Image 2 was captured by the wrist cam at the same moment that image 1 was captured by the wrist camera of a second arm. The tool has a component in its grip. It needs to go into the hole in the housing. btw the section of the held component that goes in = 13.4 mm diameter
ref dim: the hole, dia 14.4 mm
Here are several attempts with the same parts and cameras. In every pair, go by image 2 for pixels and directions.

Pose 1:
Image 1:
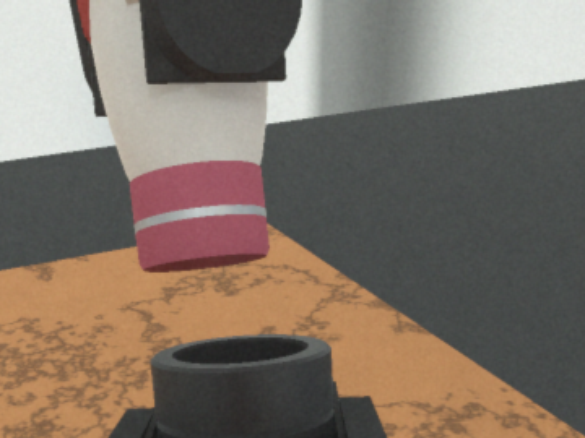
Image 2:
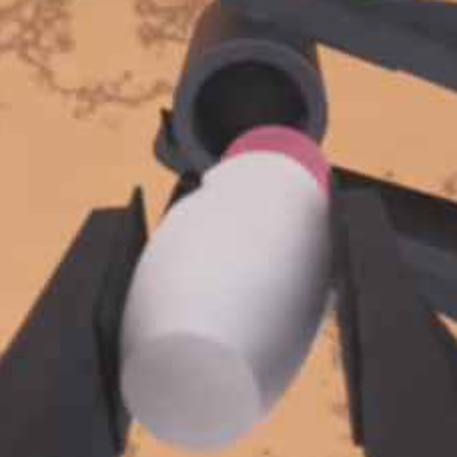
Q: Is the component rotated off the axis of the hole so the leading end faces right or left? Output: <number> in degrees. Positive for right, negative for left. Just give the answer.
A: 9.1
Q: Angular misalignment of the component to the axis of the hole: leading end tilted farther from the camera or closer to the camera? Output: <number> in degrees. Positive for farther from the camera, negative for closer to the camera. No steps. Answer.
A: 0.8
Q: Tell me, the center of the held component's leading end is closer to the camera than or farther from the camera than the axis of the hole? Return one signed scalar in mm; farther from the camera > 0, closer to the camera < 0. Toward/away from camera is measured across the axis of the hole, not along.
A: 4

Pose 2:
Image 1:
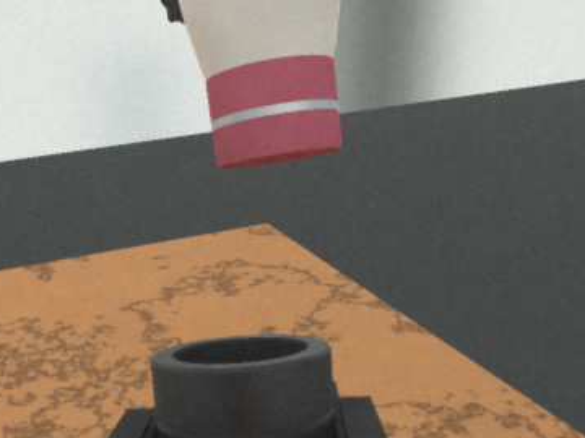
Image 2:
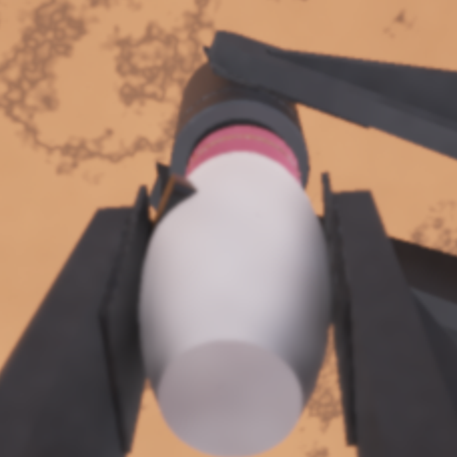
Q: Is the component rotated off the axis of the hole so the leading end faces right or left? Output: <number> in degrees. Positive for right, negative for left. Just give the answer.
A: 2.1
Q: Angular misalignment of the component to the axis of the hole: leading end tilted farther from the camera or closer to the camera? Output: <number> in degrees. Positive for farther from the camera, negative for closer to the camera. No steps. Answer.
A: -2.9
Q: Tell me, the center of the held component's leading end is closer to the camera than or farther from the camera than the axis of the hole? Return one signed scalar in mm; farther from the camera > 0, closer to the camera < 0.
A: -6

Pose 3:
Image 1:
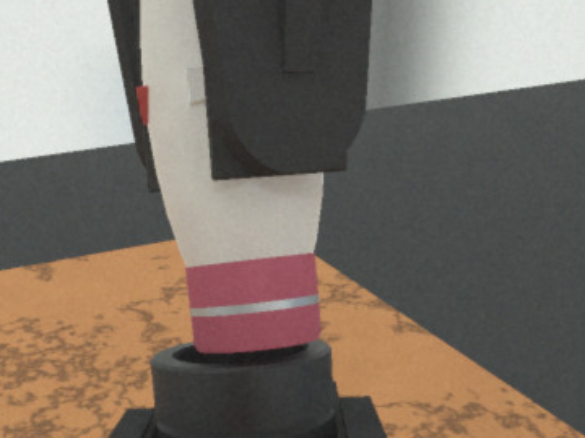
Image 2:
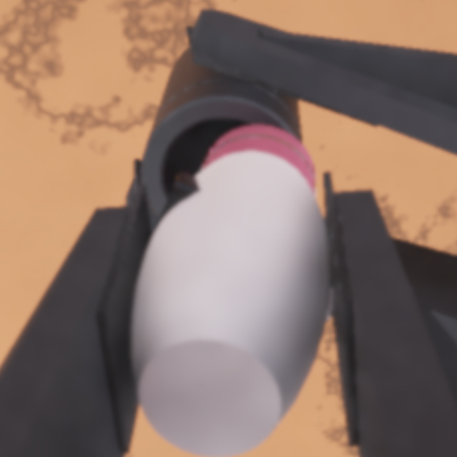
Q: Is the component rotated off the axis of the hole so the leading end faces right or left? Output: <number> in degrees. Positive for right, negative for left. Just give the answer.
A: 4.6
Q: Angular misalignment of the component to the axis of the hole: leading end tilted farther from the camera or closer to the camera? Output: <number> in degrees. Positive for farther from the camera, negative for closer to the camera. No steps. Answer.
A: -0.6
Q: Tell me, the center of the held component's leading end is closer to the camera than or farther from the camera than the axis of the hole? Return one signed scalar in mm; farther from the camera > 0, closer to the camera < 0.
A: -1

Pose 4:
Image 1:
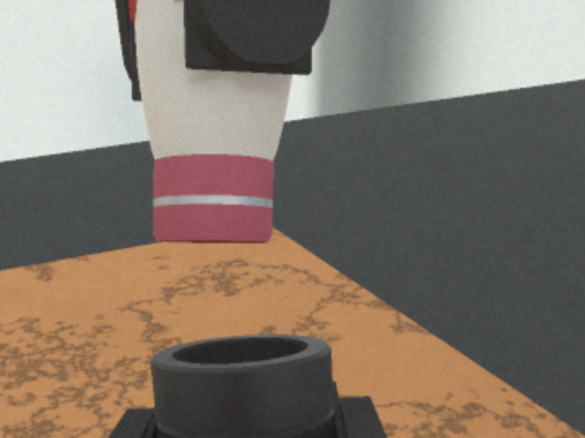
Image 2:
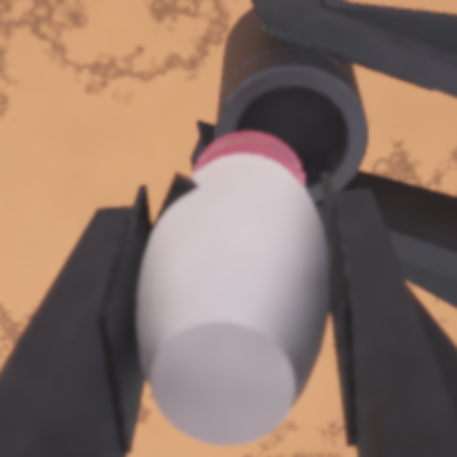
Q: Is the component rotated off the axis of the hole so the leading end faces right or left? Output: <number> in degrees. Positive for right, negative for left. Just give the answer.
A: 1.7
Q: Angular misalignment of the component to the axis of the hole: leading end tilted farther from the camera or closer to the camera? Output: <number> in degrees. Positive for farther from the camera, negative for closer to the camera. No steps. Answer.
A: 6.5
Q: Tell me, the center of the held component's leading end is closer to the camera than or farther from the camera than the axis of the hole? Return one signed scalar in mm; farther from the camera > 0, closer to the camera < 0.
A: 0

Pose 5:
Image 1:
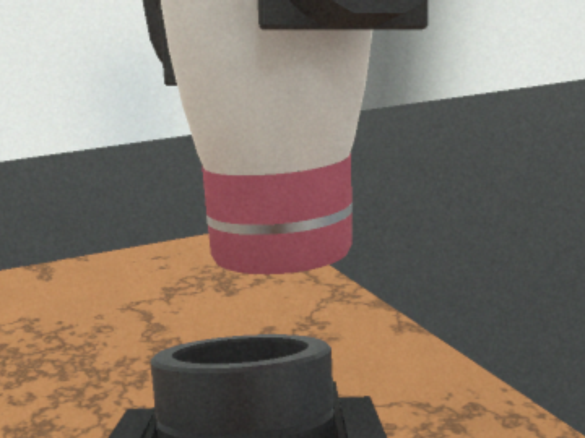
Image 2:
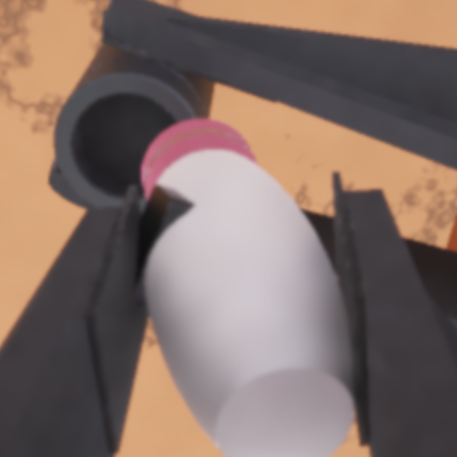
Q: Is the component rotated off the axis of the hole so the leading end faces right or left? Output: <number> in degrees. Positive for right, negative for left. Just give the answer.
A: -13.4
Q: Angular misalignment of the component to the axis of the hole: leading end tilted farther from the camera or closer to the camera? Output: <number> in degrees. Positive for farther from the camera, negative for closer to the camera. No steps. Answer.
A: -1.0
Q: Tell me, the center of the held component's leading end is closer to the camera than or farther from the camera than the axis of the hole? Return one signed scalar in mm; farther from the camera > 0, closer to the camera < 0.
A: -4
